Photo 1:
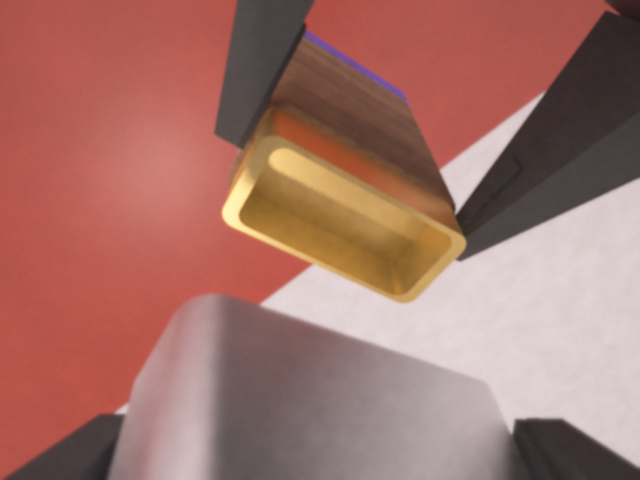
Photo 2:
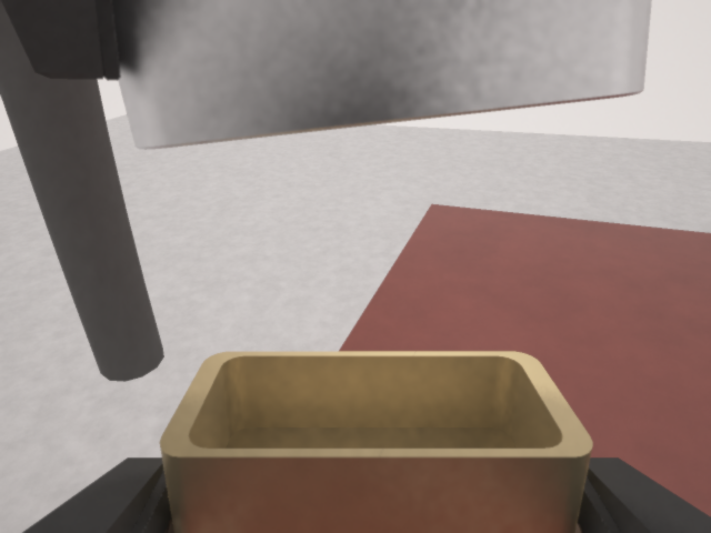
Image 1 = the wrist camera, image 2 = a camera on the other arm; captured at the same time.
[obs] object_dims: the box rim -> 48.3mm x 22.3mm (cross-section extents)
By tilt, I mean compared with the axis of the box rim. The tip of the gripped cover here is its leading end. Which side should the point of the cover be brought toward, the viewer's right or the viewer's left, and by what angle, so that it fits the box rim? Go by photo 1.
The viewer's right, 5°
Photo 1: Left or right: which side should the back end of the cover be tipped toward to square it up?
Left
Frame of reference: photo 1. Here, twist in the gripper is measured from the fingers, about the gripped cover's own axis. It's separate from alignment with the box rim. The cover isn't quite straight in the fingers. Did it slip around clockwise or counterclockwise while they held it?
It slipped around clockwise, 31 degrees.
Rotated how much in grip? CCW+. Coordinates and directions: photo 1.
-31°
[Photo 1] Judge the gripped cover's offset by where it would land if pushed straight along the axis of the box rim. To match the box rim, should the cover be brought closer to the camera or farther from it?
Closer
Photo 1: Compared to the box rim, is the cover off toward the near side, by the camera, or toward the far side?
Toward the far side, 6.7 mm.
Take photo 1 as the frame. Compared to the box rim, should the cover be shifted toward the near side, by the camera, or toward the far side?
Toward the near side, 6.7 mm.
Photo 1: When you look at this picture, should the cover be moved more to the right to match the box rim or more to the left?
right
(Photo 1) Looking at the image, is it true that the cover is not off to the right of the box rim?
Yes
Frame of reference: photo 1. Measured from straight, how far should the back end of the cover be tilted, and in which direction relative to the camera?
3°, toward the camera
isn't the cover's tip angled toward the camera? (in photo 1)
yes
